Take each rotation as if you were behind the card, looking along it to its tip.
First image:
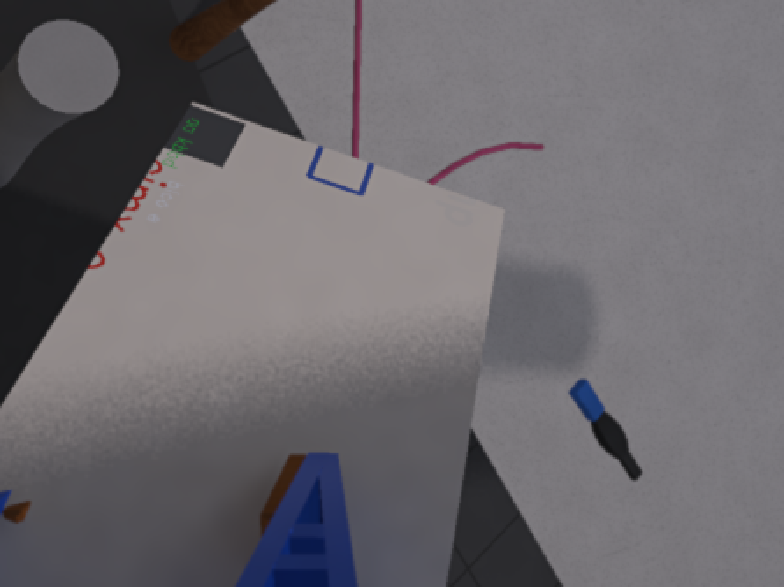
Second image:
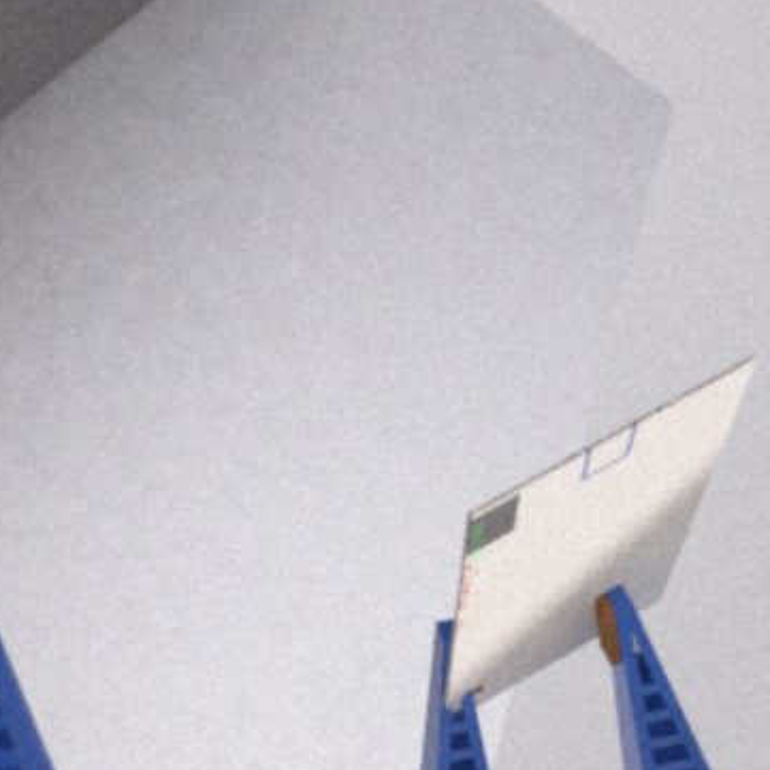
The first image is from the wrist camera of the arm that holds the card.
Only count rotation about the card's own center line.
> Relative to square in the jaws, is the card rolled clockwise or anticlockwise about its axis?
clockwise
